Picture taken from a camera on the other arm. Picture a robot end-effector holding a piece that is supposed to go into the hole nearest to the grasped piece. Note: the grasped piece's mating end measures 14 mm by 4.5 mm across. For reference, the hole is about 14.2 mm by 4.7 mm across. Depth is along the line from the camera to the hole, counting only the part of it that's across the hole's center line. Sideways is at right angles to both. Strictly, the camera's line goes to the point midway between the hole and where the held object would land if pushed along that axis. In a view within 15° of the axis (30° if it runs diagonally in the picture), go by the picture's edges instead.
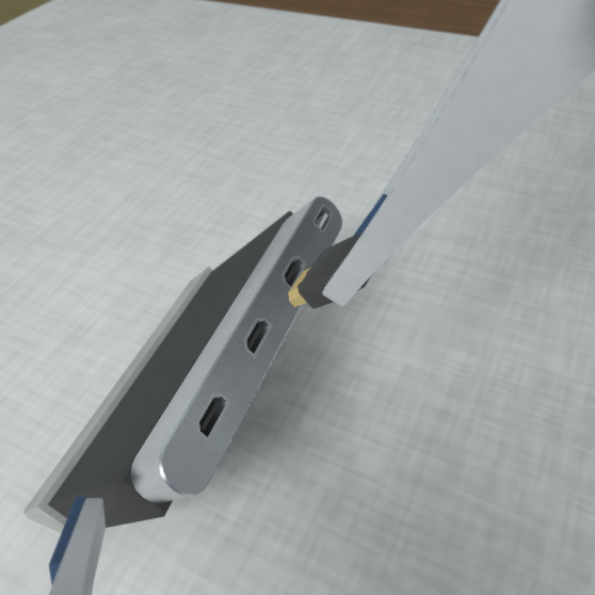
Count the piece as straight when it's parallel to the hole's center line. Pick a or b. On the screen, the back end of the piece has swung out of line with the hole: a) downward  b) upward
a
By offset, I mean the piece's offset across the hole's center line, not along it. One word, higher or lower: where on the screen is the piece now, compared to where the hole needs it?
higher
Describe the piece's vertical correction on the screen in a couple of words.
Move it down
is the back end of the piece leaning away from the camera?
no
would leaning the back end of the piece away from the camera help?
yes
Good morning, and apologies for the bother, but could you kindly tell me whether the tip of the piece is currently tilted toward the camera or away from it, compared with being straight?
Away
